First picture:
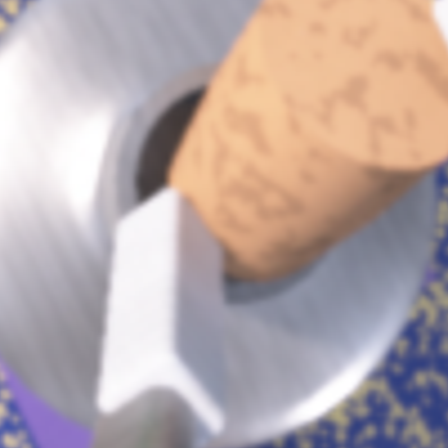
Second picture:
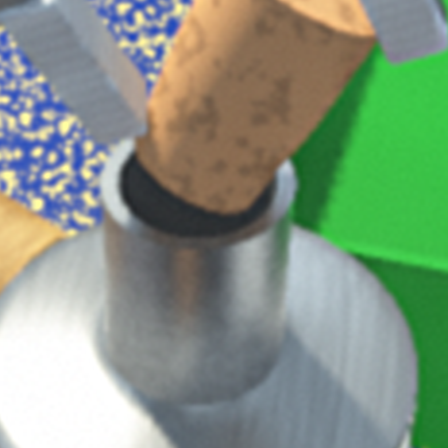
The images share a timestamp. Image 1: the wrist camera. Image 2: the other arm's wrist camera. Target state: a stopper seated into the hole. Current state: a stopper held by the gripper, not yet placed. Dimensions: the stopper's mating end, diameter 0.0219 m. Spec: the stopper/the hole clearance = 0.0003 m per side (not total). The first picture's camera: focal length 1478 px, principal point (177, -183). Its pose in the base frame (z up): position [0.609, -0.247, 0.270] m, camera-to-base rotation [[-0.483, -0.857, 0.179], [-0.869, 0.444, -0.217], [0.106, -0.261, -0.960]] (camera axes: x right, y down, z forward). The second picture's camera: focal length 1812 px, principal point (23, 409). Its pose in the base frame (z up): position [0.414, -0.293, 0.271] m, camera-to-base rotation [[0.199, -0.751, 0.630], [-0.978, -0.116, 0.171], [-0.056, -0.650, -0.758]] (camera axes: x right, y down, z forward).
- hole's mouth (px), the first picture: (232, 180)
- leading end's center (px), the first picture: (247, 201)
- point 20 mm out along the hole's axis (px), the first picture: (261, 176)
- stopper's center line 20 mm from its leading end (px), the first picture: (323, 112)
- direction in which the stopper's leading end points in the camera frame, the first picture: [-0.35, 0.63, 0.69]
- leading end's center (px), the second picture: (193, 167)
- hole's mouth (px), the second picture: (197, 181)
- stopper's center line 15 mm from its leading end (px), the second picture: (247, 78)
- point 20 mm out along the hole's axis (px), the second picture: (200, 66)
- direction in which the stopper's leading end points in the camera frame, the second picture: [-0.42, 0.70, 0.58]
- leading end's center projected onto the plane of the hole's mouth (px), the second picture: (192, 193)
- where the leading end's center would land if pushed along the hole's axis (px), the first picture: (240, 201)
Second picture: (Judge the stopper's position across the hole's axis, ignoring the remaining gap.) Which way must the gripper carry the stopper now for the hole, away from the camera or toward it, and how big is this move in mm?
Away from the camera, 2.4 mm.
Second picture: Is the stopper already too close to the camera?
Yes
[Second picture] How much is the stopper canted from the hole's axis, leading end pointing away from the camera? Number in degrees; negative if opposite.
-12
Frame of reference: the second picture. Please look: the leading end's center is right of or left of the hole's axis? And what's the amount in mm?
0.6 mm left
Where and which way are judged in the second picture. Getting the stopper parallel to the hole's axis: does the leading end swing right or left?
right
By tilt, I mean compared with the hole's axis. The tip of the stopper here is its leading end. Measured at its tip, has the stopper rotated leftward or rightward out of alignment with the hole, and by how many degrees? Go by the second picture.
Leftward, 27°
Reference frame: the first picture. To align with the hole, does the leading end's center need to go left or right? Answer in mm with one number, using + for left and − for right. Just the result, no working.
0.9
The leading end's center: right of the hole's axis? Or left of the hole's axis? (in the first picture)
right
